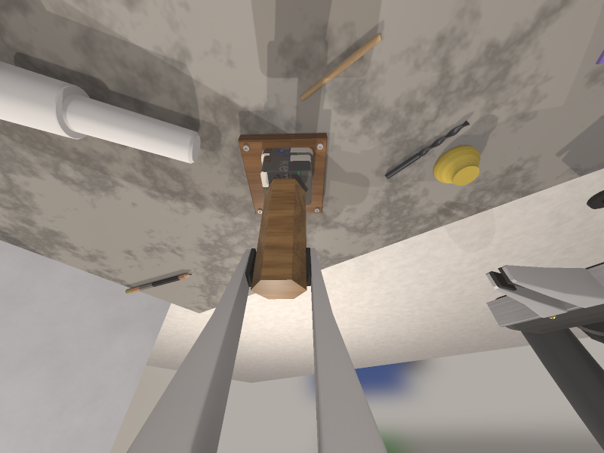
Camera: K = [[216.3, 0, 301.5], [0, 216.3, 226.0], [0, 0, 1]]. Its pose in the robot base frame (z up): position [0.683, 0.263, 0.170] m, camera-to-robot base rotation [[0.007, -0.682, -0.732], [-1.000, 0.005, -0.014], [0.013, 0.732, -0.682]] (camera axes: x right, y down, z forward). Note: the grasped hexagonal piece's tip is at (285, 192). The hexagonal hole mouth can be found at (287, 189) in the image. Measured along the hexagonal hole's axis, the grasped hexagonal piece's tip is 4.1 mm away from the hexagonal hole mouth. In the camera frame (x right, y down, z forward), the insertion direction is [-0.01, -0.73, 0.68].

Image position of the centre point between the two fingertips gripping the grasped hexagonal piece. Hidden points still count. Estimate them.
(281, 254)
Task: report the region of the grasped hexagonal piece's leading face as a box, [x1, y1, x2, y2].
[266, 178, 304, 204]
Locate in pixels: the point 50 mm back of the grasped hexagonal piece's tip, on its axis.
(281, 251)
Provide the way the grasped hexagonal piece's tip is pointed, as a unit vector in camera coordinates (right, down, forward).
[0.00, -0.79, 0.62]
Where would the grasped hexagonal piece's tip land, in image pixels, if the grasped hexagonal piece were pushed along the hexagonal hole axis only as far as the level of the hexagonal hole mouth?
(285, 188)
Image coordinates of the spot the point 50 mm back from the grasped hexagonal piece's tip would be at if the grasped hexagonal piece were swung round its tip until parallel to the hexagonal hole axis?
(282, 247)
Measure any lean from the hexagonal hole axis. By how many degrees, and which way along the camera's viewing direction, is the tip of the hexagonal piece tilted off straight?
4.8° toward the camera
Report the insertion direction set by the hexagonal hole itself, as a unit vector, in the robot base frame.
[0.00, 0.00, -1.00]
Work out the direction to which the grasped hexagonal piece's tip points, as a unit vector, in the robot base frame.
[0.08, -0.01, -1.00]
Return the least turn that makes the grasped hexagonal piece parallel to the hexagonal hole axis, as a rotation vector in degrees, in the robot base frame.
[1, 5, 0]
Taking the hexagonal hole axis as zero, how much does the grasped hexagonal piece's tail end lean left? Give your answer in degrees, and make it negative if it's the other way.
0.3
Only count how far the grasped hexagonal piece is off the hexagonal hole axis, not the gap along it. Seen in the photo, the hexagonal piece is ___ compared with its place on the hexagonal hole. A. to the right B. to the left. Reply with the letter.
B
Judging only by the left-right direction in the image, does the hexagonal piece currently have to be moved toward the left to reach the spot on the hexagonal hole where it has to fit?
No
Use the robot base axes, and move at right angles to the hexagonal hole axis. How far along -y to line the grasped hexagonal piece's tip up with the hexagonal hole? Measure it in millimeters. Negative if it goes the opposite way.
1.2
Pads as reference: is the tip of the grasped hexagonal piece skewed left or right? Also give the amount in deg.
right, 0.5 degrees
